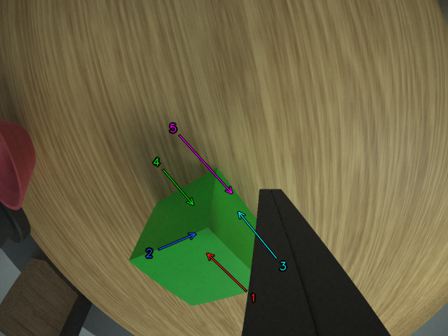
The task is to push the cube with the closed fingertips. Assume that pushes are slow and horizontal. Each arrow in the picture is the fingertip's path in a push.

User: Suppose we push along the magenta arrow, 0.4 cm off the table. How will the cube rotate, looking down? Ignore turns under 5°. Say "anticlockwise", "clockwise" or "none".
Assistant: clockwise
